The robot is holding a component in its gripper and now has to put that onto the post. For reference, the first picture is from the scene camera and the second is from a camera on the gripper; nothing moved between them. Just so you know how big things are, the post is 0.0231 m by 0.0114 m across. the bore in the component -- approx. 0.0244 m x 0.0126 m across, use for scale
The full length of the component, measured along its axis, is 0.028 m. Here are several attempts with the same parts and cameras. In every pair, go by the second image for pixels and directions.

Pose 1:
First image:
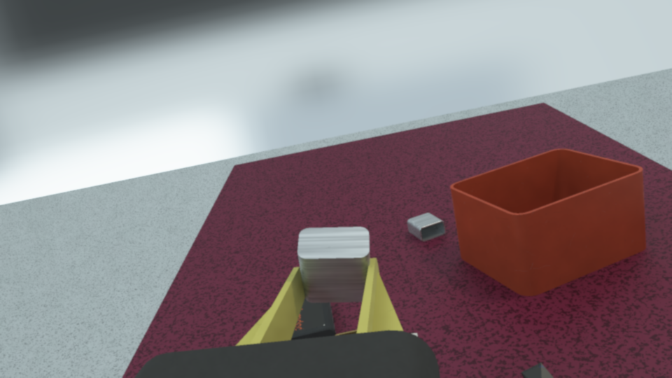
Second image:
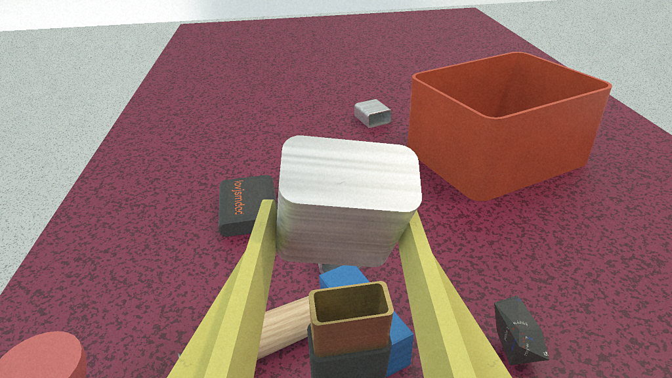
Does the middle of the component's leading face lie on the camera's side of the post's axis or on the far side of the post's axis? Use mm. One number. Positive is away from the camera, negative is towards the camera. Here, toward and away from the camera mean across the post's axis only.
2

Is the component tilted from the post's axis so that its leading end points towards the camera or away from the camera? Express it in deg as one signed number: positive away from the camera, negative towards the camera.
14

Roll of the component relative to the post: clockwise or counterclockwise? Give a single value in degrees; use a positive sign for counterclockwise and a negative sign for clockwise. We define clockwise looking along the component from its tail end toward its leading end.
-9

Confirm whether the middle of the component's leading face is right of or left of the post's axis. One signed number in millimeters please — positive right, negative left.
-5

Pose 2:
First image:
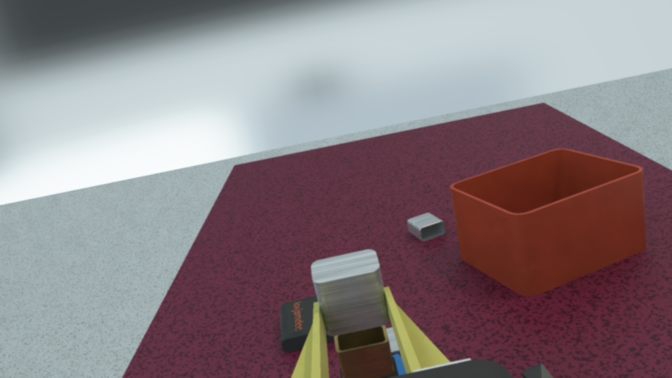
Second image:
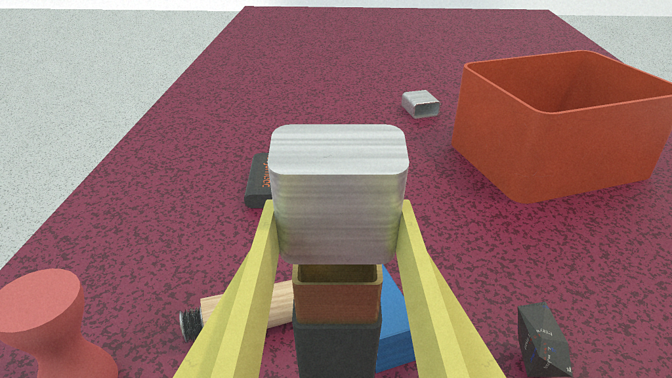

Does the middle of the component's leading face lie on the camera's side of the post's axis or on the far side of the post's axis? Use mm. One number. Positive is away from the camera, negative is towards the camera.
0

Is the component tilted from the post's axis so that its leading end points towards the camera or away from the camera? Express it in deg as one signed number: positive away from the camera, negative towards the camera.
0

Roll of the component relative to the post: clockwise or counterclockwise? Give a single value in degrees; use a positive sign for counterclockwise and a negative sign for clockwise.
0

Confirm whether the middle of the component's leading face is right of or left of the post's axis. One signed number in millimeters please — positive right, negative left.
0
